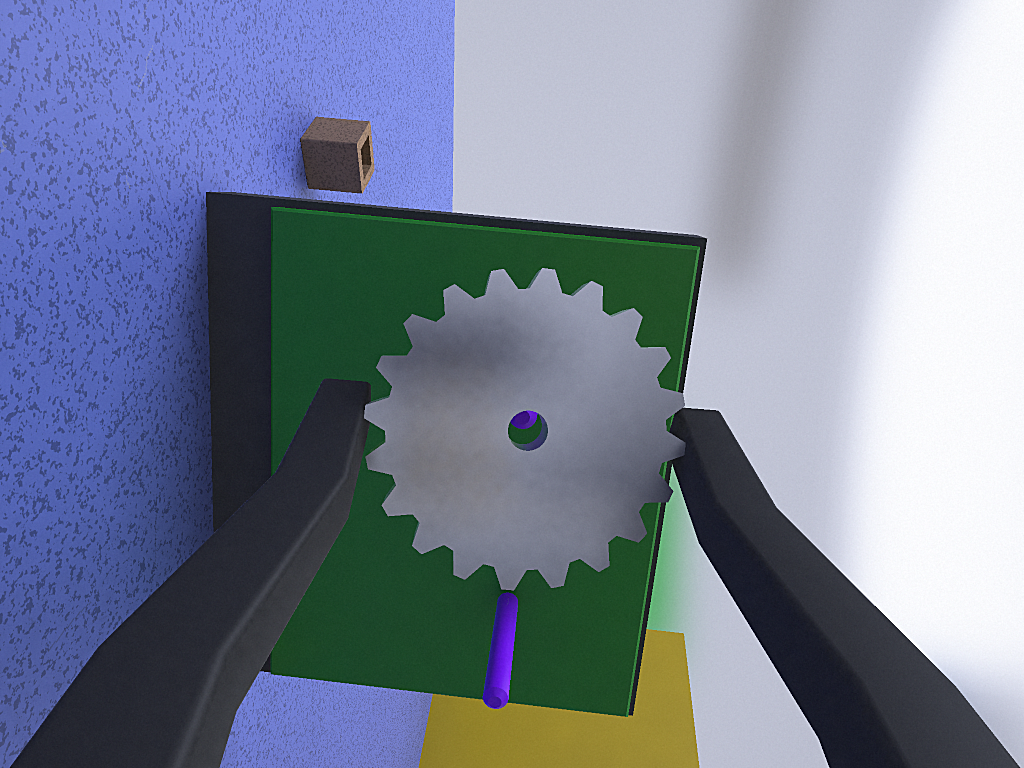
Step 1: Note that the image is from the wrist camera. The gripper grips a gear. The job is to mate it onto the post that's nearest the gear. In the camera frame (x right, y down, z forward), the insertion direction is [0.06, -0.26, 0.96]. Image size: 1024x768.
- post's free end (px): (522, 417)
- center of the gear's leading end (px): (523, 425)
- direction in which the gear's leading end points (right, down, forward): [-0.08, -0.05, 1.00]
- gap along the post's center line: 7.8 mm
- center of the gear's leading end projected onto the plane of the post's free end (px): (525, 412)

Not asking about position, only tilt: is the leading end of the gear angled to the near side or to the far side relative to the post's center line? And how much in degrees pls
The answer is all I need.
far side, 13°

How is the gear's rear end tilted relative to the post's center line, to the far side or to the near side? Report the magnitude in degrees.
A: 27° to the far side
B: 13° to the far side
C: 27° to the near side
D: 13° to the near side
D

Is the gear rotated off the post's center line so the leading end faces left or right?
left

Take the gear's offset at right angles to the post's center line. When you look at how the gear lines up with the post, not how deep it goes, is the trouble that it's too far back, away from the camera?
No
